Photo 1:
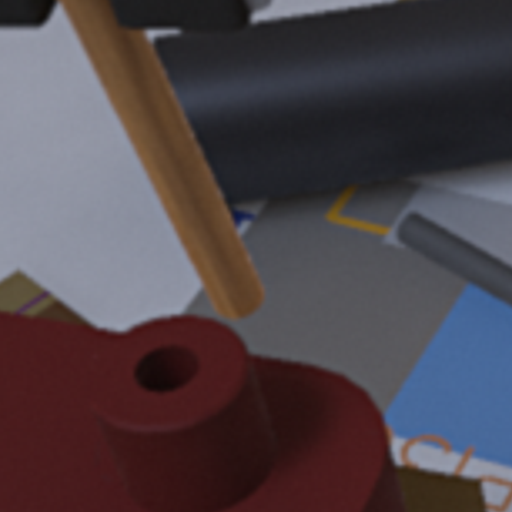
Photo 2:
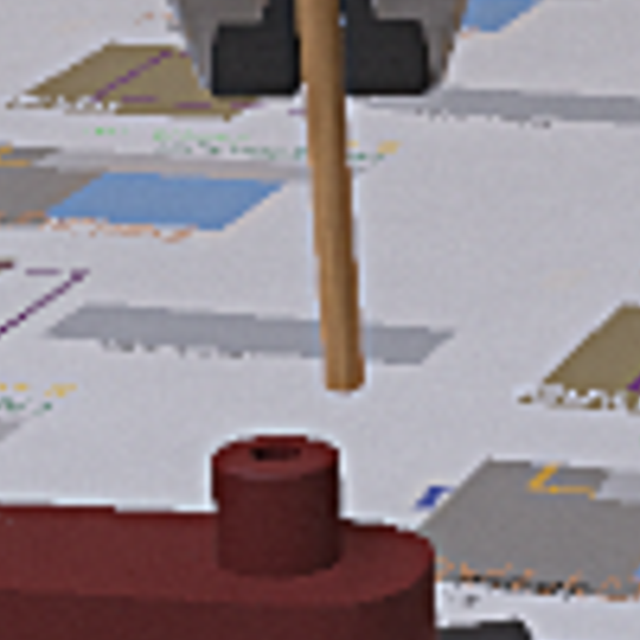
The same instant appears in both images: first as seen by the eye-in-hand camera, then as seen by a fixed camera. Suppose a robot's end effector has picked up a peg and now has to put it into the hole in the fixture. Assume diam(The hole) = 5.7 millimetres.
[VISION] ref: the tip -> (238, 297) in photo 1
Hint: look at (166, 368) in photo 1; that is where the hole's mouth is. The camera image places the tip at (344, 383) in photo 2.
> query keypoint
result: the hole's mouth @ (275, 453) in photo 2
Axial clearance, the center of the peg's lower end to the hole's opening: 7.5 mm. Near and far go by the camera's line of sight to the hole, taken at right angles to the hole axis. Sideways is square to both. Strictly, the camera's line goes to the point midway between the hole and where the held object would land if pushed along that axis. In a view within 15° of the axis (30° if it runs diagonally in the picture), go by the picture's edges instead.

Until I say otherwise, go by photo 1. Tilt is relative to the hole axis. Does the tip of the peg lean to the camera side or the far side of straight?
It leans to the far side, by 8°.
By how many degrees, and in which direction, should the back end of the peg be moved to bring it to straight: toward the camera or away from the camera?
8°, away from the camera
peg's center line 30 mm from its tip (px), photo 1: (119, 49)
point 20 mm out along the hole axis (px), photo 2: (269, 277)
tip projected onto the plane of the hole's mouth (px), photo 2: (346, 448)
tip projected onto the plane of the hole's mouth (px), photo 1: (257, 358)
